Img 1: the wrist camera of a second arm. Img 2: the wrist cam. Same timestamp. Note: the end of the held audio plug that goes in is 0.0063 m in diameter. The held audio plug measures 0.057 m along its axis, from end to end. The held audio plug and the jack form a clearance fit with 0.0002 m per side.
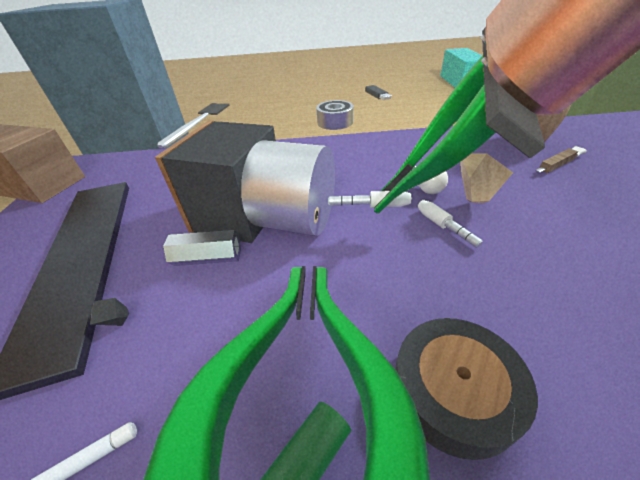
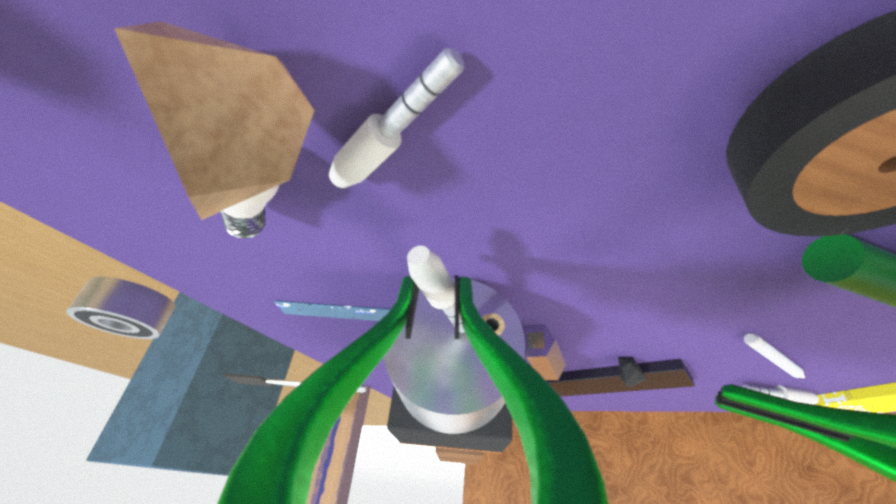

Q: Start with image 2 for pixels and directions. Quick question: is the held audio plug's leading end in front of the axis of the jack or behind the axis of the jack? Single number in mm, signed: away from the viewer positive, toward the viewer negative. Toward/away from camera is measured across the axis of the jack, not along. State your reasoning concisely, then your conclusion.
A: Image 2: tip at (463, 326), jack at (492, 324)
Image 1: tip at (328, 201), jack at (316, 215)
Let g be the gap along the axis, d the offset away from image 2's camera, and s the offset to the right in image 2
s ≈ -12.6 mm
In image 2 it looks -3.4 mm out along the axis: 0.4 g + 0.91 d + 0.08 s = -3.4
In image 1 it looks 6.8 mm out along the axis: 0.96 g + 0.16 d - 0.24 s = 6.8
Solving: g = 4.7 mm, d = -4.7 mm
Final answer: -4.7

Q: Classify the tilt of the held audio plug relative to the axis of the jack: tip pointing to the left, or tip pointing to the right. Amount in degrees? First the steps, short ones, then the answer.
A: Tip at (463, 326)
50 mm back along its center line: (425, 267)
If it were straight, that would be at (465, 265)
The difference has a component of 39.7 px to the left
At about 3.04 px/mm, that's 39.7 / 3.04 = 13.1 mm
Its tail end leans asin(13.1 / 50) = 15° that way, so its tip points to the right
Final answer: Right, 15°
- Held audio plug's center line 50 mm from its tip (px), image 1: (399, 198)
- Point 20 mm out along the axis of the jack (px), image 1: (344, 219)
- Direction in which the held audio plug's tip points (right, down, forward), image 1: [-1.00, 0.02, 0.07]
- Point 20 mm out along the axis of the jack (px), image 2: (495, 305)
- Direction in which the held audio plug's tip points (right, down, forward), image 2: [0.27, 0.54, 0.79]
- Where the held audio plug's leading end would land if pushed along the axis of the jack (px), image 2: (462, 330)
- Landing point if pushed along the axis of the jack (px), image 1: (321, 200)

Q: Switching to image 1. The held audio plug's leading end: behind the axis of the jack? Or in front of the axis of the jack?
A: Behind
